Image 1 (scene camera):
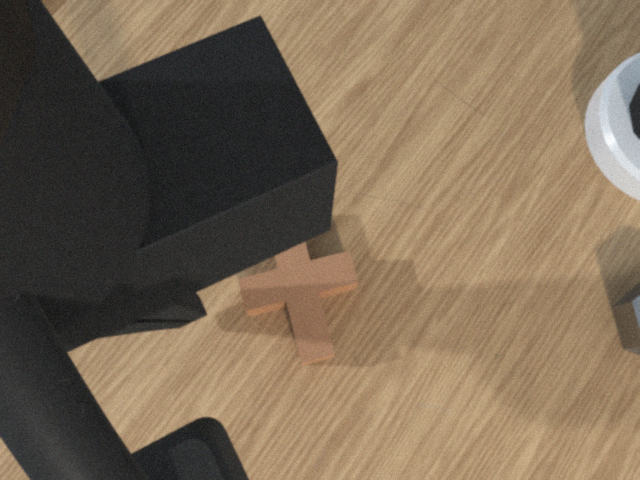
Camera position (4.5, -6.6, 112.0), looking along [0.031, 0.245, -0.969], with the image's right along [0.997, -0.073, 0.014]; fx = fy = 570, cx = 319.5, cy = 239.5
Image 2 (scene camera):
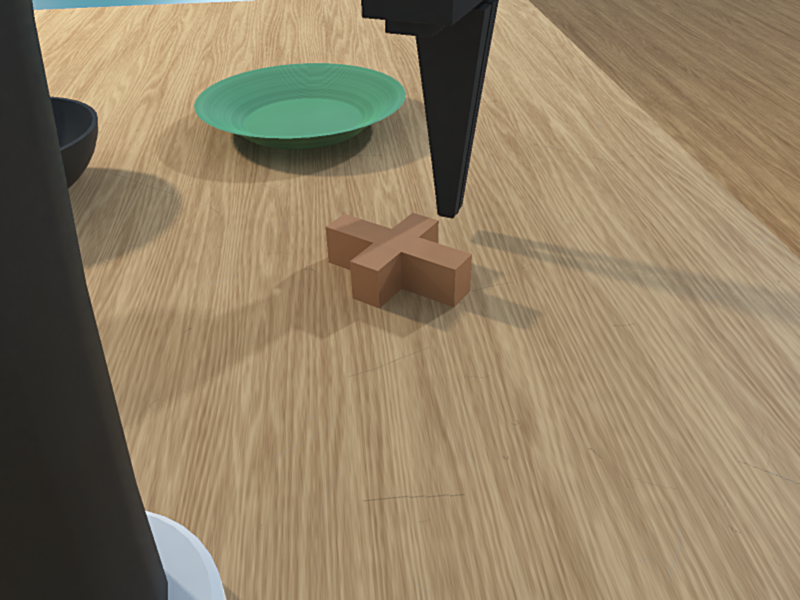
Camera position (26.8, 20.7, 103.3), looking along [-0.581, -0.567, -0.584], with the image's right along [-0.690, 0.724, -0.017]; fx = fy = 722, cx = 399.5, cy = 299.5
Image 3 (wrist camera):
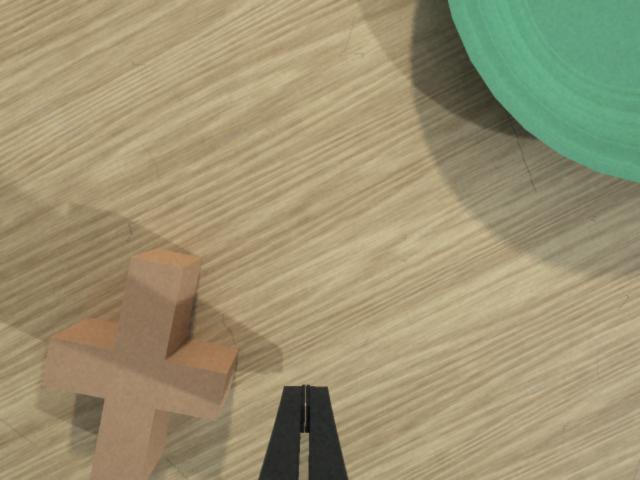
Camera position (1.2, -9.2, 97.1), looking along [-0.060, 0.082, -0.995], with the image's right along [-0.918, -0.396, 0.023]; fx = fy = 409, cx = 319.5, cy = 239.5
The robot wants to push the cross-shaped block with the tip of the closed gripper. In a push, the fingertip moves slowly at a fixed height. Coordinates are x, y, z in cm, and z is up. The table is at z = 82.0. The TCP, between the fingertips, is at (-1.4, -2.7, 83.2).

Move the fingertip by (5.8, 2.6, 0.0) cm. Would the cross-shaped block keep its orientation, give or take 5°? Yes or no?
No

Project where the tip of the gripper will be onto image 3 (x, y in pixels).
(126, 401)

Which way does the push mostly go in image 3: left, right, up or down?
left

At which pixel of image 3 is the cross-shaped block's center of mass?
(148, 365)

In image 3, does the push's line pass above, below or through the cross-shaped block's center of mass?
Below it

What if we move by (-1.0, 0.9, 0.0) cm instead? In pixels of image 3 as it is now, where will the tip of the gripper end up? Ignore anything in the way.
(320, 428)
